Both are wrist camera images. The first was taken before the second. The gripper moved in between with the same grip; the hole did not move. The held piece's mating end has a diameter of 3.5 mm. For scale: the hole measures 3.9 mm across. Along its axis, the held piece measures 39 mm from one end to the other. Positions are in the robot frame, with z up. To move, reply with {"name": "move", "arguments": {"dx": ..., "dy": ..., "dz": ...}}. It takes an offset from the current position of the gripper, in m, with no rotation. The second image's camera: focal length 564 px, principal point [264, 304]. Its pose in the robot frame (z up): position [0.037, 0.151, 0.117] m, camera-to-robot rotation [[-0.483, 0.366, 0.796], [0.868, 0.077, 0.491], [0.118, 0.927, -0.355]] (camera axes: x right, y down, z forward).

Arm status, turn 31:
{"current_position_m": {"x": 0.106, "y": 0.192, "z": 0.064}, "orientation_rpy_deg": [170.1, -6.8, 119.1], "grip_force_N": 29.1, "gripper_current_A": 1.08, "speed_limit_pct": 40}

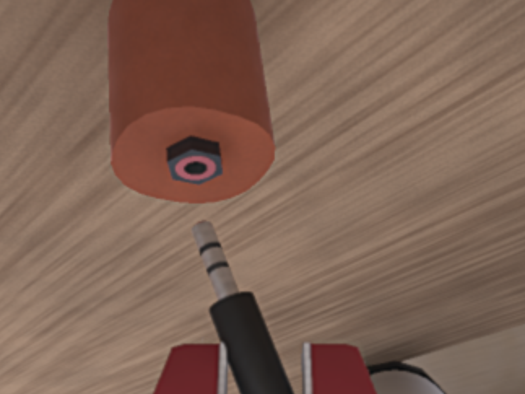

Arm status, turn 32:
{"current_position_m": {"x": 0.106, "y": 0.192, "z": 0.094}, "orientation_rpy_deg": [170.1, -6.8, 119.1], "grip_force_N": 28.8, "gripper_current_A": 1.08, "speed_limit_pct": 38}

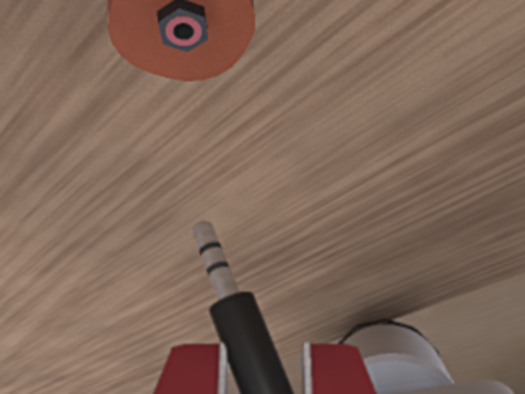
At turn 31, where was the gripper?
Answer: {"x": 0.106, "y": 0.192, "z": 0.064}
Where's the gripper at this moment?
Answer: {"x": 0.106, "y": 0.192, "z": 0.094}
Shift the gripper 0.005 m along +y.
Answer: {"name": "move", "arguments": {"dx": 0.000, "dy": 0.005, "dz": 0.000}}
